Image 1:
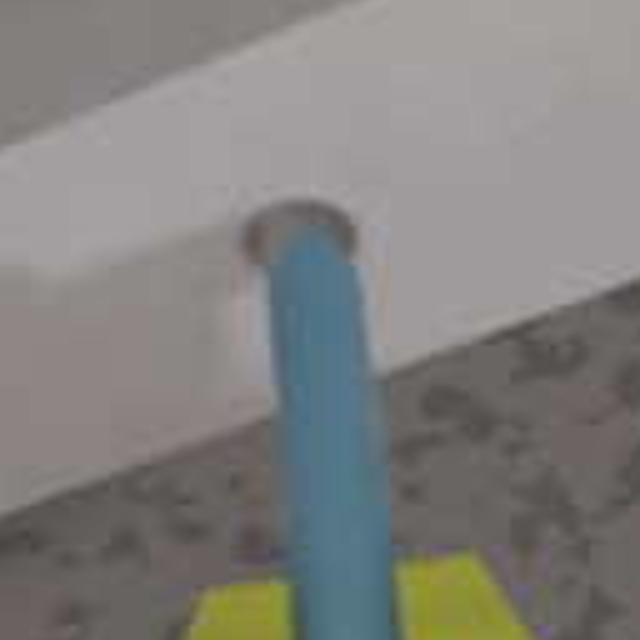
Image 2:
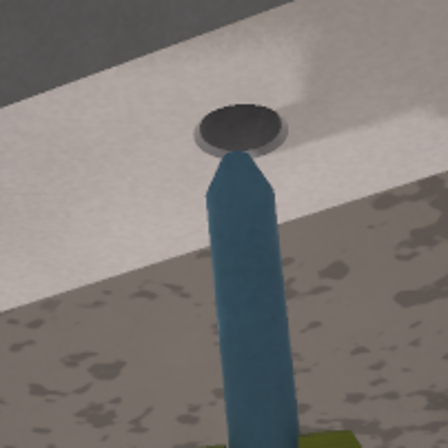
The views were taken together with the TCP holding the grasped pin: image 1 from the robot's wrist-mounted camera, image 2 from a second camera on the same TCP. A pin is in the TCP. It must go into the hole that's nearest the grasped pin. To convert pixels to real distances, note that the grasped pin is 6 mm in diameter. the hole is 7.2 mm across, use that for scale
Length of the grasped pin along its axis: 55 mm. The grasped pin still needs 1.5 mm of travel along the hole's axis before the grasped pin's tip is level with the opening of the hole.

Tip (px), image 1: (309, 244)
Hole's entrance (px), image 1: (299, 247)
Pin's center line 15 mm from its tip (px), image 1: (329, 428)
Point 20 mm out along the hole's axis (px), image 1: (321, 495)
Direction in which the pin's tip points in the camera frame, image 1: [-0.13, -0.85, 0.51]
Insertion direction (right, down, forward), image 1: [-0.12, -0.86, 0.50]
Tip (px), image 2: (236, 159)
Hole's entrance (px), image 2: (241, 133)
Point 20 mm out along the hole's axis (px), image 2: (265, 340)
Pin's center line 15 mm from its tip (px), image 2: (251, 313)
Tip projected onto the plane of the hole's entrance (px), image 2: (234, 144)
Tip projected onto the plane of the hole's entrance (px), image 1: (308, 227)
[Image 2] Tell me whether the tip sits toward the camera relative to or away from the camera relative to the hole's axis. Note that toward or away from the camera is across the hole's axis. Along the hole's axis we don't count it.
Away
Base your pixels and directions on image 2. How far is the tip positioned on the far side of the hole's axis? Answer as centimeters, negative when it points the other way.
0.16
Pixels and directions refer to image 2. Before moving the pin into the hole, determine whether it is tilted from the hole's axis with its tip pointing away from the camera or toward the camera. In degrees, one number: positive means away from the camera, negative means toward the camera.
-1
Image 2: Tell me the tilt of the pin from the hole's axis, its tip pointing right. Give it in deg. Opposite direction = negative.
1
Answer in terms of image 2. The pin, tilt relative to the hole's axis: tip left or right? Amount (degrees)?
1° right
